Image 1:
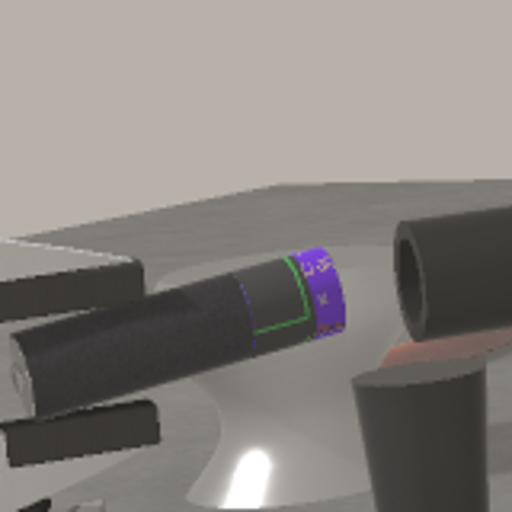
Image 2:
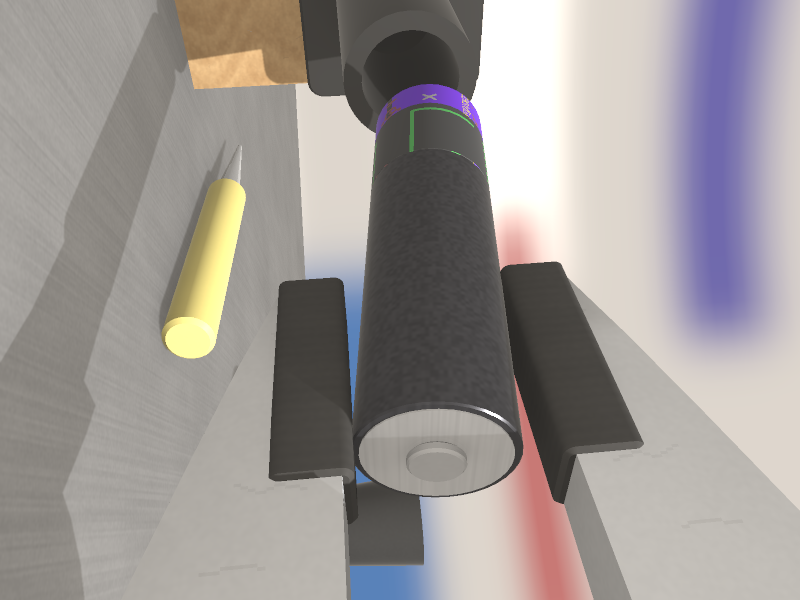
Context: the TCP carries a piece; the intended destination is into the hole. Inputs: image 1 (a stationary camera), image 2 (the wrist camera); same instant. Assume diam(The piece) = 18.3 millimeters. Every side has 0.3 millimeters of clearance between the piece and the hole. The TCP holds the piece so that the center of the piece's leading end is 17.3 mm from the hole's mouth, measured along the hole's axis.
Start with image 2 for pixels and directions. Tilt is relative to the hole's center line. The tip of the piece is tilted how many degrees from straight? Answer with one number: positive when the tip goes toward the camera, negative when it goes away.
+2.3°
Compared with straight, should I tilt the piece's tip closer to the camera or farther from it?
Farther from the camera.
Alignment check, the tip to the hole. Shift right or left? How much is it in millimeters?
left, 0.5 mm
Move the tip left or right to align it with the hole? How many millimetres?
left, 0.5 mm
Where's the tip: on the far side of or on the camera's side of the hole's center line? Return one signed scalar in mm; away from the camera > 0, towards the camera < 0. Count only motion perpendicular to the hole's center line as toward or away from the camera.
2.5
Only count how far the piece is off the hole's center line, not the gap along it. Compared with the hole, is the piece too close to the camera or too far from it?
Too far
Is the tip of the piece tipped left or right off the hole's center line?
right
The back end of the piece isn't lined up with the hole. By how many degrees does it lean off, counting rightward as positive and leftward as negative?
-7.6°
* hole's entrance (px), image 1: (409, 281)
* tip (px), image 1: (331, 289)
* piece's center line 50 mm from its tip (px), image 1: (95, 356)
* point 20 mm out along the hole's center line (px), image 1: (316, 295)
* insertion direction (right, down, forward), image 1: [0.92, -0.10, 0.38]
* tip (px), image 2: (428, 131)
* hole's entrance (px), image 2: (410, 79)
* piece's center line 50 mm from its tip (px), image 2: (433, 348)
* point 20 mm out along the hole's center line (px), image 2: (423, 127)
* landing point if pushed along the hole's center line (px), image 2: (416, 90)
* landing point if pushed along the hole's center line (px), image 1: (411, 277)
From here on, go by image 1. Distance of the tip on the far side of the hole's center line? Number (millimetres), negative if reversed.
-2.4
